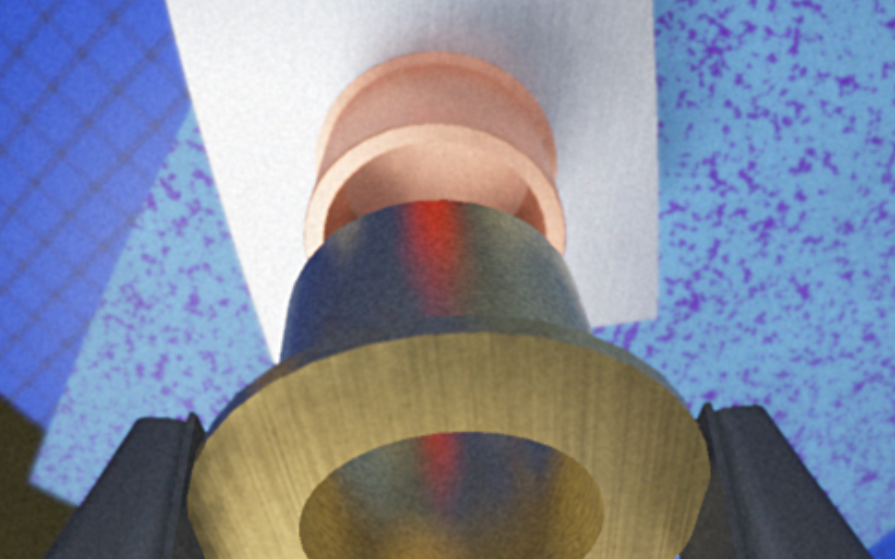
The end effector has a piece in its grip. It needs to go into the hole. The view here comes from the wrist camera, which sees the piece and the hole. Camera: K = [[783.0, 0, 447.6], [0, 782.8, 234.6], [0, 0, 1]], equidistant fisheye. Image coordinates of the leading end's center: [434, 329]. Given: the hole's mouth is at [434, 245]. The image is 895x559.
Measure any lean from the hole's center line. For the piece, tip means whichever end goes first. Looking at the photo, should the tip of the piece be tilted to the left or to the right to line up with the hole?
To the right.
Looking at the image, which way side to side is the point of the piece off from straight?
Left
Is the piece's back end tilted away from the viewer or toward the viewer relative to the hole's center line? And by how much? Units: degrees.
Away, 1°
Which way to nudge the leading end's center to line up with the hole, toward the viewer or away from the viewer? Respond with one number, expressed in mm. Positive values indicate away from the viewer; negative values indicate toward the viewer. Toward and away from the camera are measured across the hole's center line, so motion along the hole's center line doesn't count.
7.0
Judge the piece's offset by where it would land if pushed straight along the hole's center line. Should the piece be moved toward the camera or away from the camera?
away from the camera
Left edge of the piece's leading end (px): [286, 332]
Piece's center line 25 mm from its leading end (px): [449, 496]
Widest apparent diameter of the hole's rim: 225 px
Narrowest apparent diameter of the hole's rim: 192 px
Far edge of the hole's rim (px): [434, 334]
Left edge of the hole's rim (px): [322, 244]
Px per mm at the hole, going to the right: 6.5
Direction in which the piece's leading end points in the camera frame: [-0.07, -0.53, 0.85]
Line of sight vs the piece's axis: 39°
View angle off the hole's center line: 31°
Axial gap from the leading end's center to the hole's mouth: 30.2 mm
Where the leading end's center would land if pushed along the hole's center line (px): [434, 205]
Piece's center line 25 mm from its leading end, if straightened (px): [433, 494]
